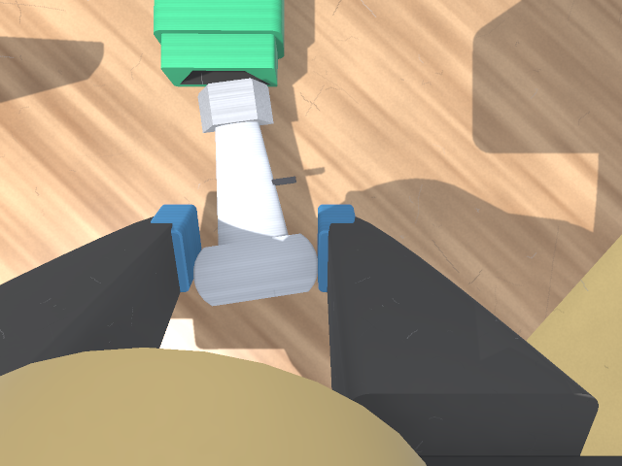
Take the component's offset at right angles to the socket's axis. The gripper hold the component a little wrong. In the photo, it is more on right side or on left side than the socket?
Right side
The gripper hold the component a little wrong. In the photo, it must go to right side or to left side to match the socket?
Left side
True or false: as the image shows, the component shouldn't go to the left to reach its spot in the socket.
False
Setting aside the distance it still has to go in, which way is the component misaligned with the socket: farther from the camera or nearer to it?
Nearer
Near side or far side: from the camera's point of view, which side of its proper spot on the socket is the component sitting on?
Near side
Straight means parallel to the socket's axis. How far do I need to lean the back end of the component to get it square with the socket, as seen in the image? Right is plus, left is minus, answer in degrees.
-8°
